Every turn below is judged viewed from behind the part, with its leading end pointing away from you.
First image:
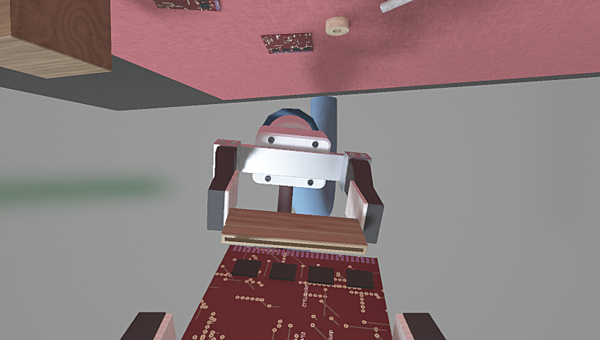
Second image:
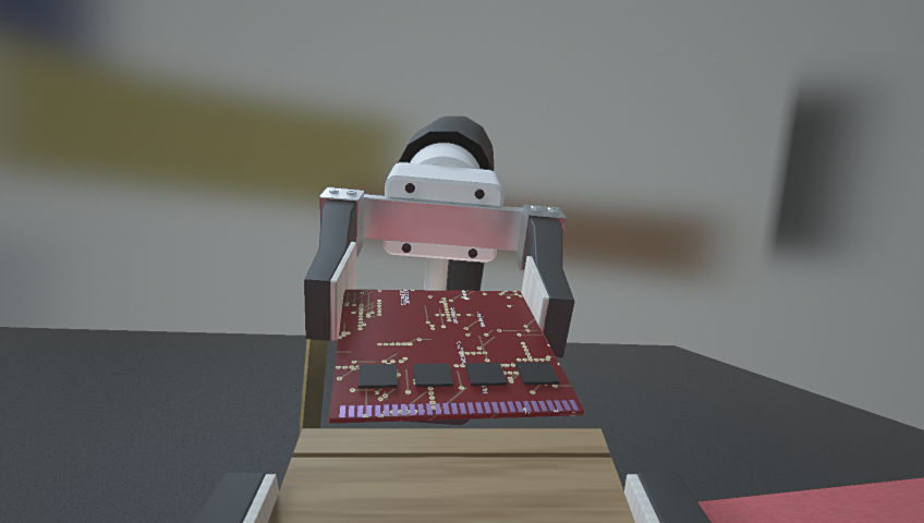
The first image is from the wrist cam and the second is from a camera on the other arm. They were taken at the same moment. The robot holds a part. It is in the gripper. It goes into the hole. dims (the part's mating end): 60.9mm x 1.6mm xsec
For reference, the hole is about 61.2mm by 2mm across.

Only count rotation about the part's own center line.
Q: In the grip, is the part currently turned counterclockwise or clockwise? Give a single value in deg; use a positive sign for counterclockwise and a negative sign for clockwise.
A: 0.0
